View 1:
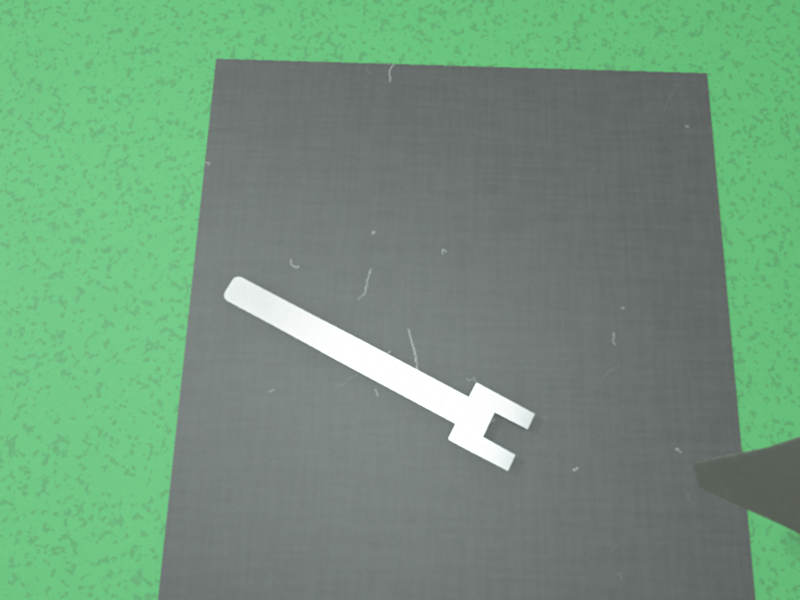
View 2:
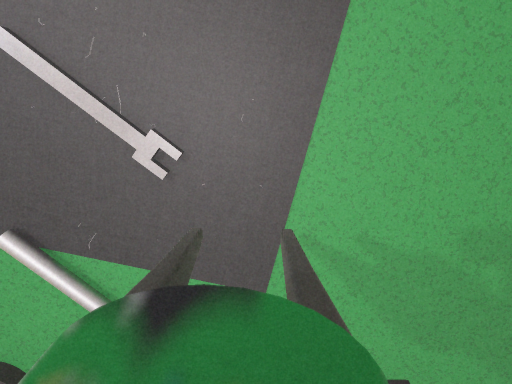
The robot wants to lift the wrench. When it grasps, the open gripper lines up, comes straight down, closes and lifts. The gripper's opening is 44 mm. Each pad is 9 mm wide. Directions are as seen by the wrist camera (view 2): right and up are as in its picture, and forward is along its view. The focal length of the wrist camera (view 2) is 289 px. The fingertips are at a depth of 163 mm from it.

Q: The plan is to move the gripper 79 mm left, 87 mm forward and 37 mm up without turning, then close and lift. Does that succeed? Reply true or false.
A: false

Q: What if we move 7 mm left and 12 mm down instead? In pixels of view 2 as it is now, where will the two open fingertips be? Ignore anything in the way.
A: [190, 254] and [268, 255]

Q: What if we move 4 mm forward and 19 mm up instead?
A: [203, 200] and [279, 200]
